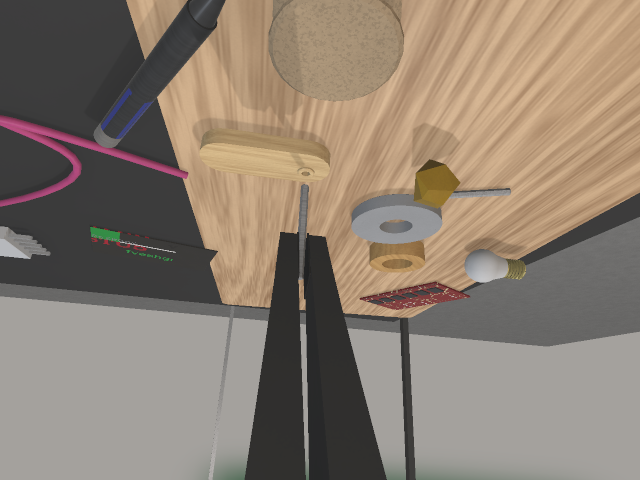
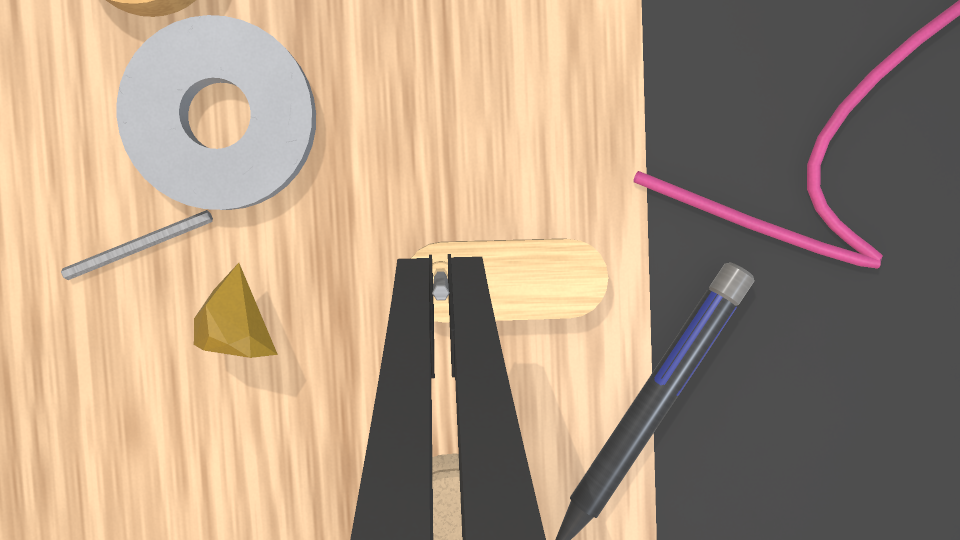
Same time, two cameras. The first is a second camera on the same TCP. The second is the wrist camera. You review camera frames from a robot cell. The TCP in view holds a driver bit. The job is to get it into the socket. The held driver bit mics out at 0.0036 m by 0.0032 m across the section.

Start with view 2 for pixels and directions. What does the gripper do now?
It's lined up and straight, so guide it straight in.
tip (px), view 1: (305, 185)
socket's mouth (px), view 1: (305, 173)
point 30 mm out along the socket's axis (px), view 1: (301, 234)
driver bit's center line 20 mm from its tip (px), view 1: (302, 226)
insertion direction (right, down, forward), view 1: [0.04, -0.92, 0.39]
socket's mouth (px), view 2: (440, 275)
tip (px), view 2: (440, 277)
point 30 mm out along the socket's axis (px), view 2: (441, 285)
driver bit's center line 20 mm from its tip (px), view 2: (440, 283)
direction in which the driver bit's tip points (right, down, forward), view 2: [-0.05, -0.06, 1.00]
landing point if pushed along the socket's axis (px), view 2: (440, 275)
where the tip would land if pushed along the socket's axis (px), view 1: (305, 173)

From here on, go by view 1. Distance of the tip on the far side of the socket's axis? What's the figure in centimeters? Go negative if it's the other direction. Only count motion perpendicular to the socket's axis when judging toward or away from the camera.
0.00

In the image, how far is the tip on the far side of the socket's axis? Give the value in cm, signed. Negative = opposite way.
0.00
